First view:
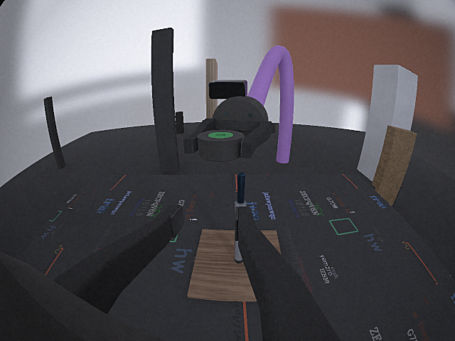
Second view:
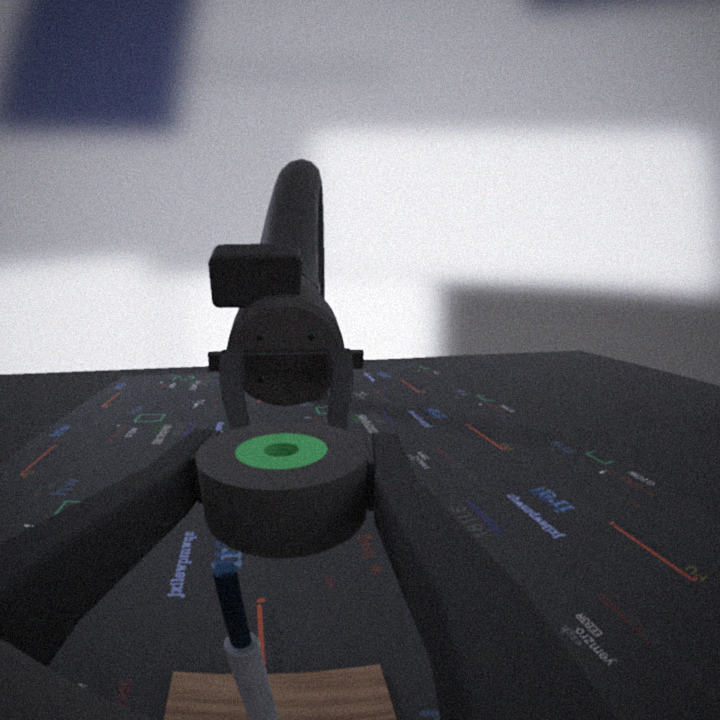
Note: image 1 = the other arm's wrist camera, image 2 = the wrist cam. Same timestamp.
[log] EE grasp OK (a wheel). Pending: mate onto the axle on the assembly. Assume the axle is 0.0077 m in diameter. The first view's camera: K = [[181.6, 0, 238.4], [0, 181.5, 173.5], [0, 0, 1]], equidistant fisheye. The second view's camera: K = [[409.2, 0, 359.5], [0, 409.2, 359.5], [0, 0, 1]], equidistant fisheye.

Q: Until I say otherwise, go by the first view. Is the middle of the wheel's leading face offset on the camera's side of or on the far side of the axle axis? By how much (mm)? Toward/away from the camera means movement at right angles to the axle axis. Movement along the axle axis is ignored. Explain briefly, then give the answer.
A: The first view: bottom at (220, 153), axle at (241, 173)
The second view: bottom at (285, 511), axle at (223, 567)
Let g be the gap along the axis, d the offset away from the first view's camera, and s the offset to the right in the first view
s ≈ -20.5 mm
In the first view it looks 19.4 mm out along the axis: 0.89 g + 0.45 d + 0.03 s = 19.4
In the second view it looks 12.4 mm out along the axis: 0.79 g - 0.6 d + 0.11 s = 12.4
Solving: g = 20.9 mm, d = 3.1 mm
Final answer: 3.1 mm to the far side

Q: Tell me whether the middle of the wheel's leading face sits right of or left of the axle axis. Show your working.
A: Bottom at (220, 153), axle at (241, 173)
Gap along the axis ≈ 20.8 mm
Pushed straight on, it lands at (221, 172)
Its miss has a component of 20.1 px left
Scale that way ≈ 0.98 px/mm
Offset = 20.1 / 0.98 = 20.5 mm
Final answer: left

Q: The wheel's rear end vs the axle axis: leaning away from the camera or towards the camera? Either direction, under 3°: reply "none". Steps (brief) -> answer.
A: If it were straight, the wheel would be seen about 70° from end-on
It's seen about 70° from end-on
Its rear end leans 70 - 70 = 0°
Final answer: none

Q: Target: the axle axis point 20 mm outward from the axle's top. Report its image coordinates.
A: (241, 155)

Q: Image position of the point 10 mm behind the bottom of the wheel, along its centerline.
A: (220, 143)

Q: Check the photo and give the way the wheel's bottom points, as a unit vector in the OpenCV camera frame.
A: [-0.02, 0.89, 0.45]

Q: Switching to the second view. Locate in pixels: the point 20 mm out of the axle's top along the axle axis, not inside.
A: (213, 512)

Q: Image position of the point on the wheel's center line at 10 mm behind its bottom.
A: (283, 479)

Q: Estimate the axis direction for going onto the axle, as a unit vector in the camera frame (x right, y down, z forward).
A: [0.00, 0.98, 0.18]

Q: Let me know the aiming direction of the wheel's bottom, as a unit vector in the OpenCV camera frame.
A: [0.00, 0.98, 0.18]

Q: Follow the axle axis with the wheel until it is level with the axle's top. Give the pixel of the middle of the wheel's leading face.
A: (291, 569)

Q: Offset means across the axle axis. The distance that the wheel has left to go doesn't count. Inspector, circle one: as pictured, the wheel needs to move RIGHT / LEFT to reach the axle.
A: Left

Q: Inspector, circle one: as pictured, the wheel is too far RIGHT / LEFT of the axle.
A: Right
